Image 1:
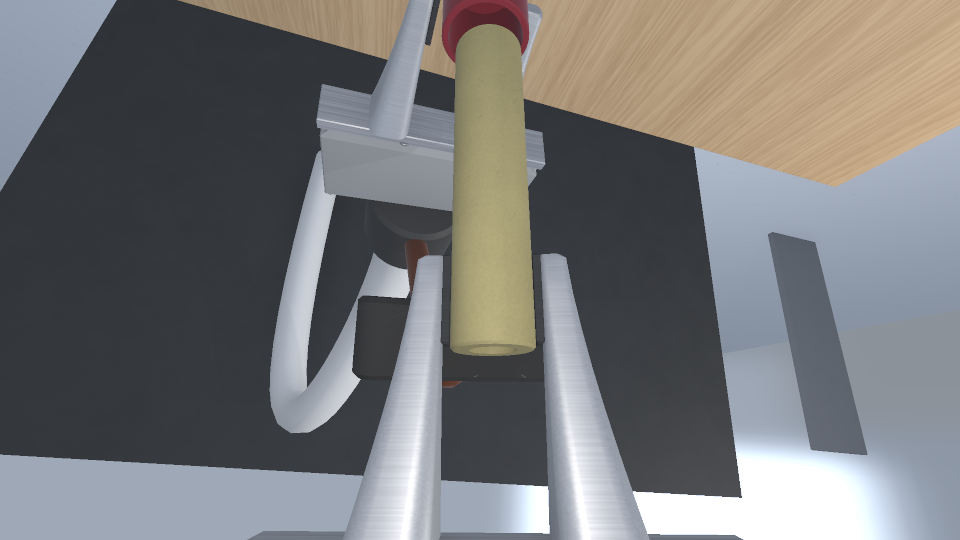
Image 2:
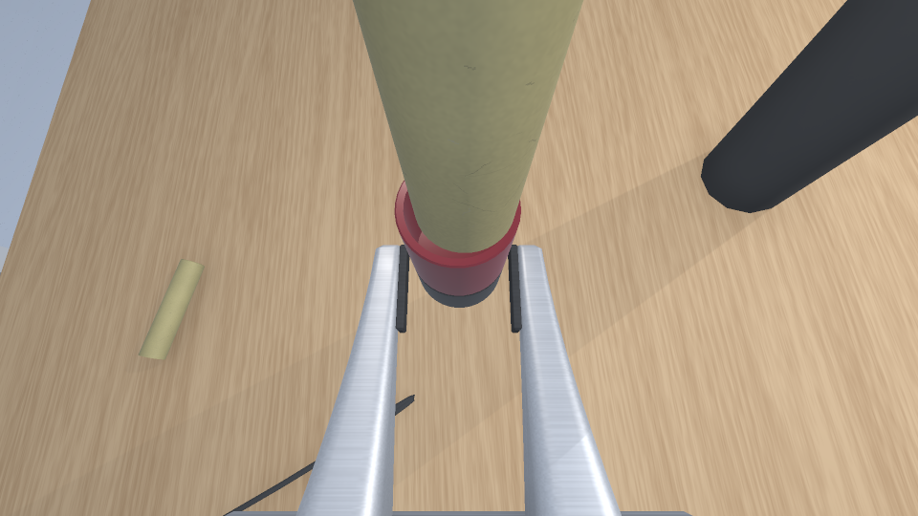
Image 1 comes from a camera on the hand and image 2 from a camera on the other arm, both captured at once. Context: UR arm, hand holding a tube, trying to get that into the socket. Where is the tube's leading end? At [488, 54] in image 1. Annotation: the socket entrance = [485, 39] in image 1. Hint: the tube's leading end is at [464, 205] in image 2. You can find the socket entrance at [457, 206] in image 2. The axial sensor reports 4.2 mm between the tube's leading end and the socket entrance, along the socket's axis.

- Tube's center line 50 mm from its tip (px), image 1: [490, 189]
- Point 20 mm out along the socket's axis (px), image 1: [485, 89]
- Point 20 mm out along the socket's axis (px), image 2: [456, 154]
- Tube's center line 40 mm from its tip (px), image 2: [467, 34]
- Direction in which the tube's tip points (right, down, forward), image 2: [0.01, 0.28, 0.96]
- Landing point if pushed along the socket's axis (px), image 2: [464, 213]
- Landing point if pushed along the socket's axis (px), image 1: [488, 45]
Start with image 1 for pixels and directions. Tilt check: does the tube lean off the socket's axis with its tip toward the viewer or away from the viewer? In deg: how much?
Away, 0.4 deg
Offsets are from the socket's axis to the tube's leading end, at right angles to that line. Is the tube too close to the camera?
No.
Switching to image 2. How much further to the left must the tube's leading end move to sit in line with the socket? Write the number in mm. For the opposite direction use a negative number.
1.5
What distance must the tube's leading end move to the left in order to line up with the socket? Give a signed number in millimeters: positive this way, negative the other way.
1.5
